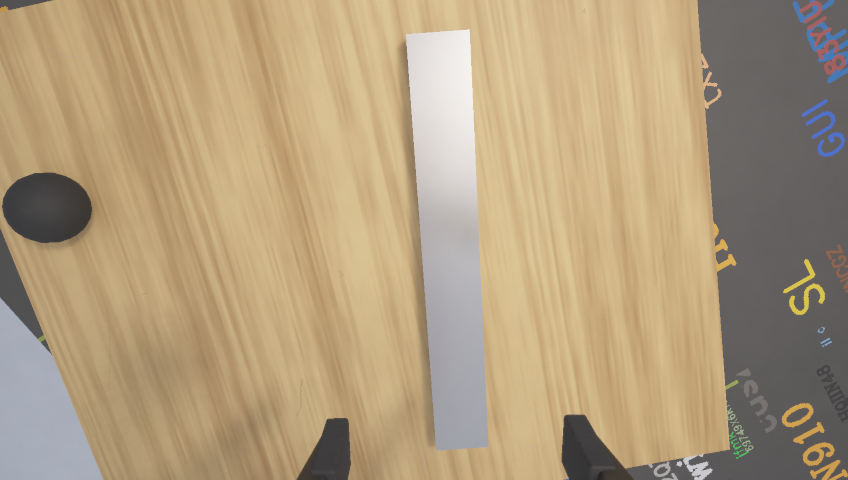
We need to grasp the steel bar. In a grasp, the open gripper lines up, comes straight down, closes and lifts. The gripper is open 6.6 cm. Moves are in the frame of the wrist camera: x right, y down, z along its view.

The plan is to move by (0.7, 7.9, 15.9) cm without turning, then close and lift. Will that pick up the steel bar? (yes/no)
no

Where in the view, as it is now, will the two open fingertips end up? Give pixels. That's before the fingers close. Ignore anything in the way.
(399, 461) and (502, 459)
